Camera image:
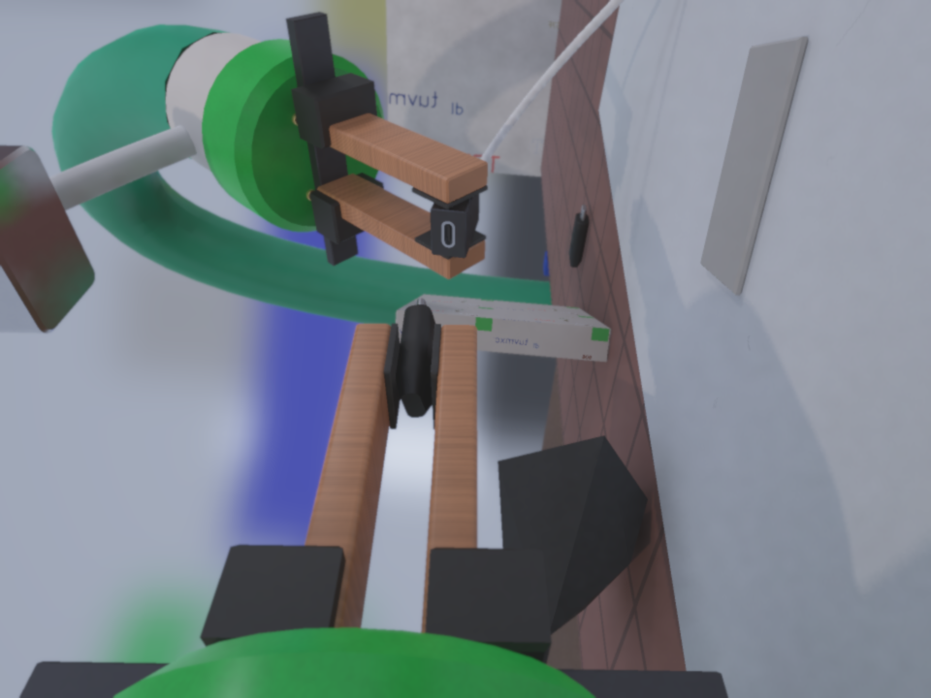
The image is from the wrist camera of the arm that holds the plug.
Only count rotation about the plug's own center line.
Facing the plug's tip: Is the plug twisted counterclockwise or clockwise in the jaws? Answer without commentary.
clockwise
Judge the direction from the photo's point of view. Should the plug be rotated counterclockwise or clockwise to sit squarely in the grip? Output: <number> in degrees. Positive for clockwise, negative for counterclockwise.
+13
